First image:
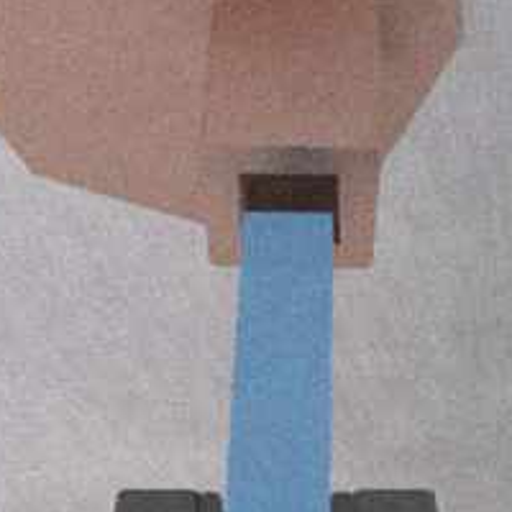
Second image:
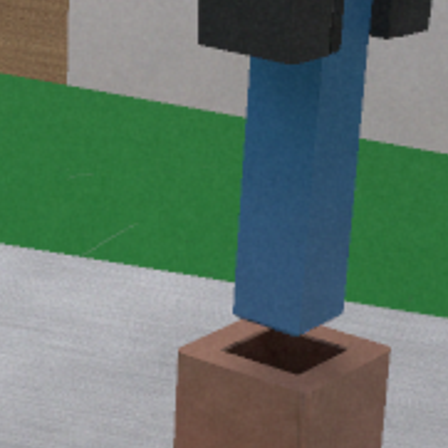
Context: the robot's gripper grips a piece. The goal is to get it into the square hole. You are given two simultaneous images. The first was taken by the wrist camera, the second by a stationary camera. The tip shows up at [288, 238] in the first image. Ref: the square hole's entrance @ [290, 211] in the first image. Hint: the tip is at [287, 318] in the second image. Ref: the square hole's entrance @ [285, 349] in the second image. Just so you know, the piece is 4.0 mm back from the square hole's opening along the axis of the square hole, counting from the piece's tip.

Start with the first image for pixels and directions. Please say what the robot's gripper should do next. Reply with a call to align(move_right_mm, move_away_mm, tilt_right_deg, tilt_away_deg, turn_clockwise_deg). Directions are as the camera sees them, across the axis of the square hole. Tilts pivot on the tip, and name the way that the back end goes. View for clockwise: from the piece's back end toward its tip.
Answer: align(0.0, -0.1, 0, -1, 0)
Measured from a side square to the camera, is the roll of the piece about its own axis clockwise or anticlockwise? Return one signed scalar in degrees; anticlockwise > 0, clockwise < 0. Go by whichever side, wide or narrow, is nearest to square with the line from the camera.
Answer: 2
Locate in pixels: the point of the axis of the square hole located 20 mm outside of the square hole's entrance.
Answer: [284, 355]
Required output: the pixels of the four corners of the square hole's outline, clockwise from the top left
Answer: [239, 174], [340, 176], [337, 244], [243, 243]
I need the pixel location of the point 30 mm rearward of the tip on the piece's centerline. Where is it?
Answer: [280, 474]
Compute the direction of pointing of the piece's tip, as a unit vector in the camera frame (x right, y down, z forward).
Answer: [0.02, -0.86, 0.51]
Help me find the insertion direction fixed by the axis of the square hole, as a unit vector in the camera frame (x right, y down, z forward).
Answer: [0.02, -0.85, 0.52]
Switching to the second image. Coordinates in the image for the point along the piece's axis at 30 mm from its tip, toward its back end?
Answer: [307, 75]
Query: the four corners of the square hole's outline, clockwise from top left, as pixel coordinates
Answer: [222, 349], [273, 325], [347, 348], [297, 374]
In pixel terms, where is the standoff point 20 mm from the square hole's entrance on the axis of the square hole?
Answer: [296, 191]
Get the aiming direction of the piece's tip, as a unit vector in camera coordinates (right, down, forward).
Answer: [-0.07, 0.91, 0.40]
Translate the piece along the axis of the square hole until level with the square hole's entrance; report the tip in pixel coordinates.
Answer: [285, 349]
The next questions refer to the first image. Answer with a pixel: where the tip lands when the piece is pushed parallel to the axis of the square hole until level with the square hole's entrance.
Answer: [289, 211]
